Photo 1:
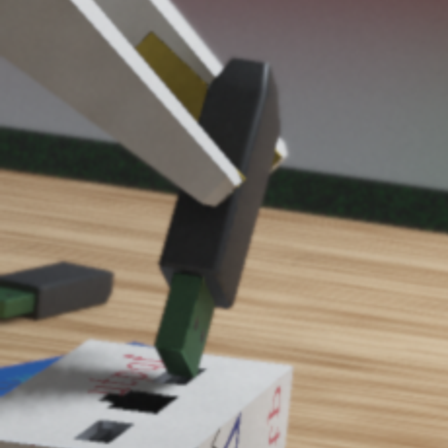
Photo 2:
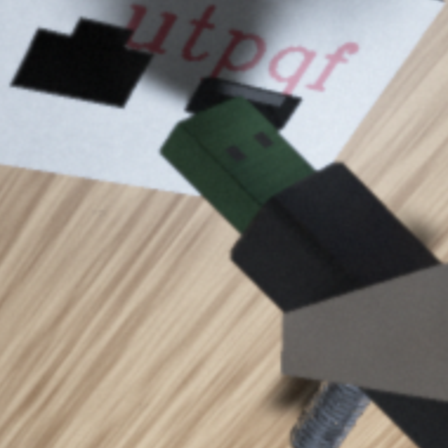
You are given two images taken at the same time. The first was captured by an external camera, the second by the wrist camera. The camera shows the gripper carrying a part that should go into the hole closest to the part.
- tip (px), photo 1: (174, 363)
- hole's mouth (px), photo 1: (179, 375)
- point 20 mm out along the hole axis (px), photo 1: (192, 244)
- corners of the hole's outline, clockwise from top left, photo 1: (150, 381), (174, 364), (208, 368), (185, 386)
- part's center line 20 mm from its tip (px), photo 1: (208, 239)
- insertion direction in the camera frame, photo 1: [-0.12, 0.99, 0.11]
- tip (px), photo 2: (199, 121)
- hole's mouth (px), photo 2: (244, 104)
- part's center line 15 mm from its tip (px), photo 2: (304, 227)
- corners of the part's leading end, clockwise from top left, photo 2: (176, 120), (241, 92), (220, 123), (156, 152)
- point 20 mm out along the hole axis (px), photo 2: (311, 247)
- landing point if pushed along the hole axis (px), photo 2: (189, 99)
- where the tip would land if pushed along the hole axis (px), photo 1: (172, 384)
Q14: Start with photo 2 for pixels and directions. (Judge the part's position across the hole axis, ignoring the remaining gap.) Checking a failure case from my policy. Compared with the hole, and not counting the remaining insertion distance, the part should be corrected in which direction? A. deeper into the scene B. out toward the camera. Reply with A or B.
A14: A
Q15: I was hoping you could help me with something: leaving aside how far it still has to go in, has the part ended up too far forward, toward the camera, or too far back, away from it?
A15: forward
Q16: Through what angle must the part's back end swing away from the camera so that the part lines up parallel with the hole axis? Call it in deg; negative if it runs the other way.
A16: -26
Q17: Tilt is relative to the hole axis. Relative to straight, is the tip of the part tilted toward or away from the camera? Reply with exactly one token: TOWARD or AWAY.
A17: TOWARD
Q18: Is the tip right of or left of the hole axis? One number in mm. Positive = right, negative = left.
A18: -5.0
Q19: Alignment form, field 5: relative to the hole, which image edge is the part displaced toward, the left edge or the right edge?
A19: Left edge
